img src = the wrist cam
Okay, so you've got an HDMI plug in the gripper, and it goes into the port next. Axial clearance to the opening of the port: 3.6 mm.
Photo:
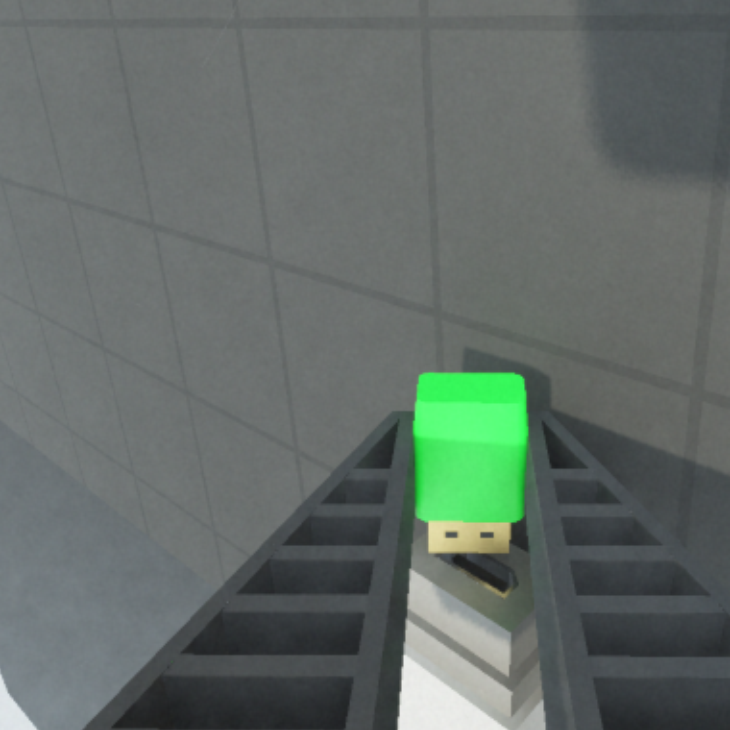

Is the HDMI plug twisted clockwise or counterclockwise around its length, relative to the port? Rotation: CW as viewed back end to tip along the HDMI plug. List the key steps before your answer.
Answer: Across its tip, its midline runs from (429, 544) to (508, 545)
Matched to the port, that would run from (439, 527) to (500, 563)
So it's rolled about 40° counterclockwise
Final answer: counterclockwise
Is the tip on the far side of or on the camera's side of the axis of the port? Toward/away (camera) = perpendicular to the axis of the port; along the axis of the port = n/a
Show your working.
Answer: Tip at (468, 544), port at (479, 566)
Gap along the axis ≈ 3.6 mm
Pushed straight in, it lands at (468, 560)
Its miss has a component of 5.7 px away from the camera
Scale that way ≈ 4.01 px/mm
Offset = 5.7 / 4.01 = 1.4 mm
Final answer: far side
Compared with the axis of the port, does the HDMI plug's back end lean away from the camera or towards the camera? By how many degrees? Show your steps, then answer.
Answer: If it were straight, the HDMI plug would be seen about 48° from end-on
It's seen about 47° from end-on
Its back end leans 48 - 47 = 1° towards the camera, so its tip points away from the camera
Final answer: 1 degree towards
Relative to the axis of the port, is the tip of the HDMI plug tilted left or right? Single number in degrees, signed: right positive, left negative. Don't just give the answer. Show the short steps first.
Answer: Tip at (468, 544)
30 mm back along its center line: (470, 400)
If it were straight, that would be at (470, 399)
The difference has a component of 1.0 px right
At about 6.24 px/mm, that's 1.0 / 6.24 = 0.2 mm
Its back end leans asin(0.2 / 30) = 0° that way
Final answer: 0
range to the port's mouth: 14.2 cm
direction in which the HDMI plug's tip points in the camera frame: [0.00, 0.90, 0.44]
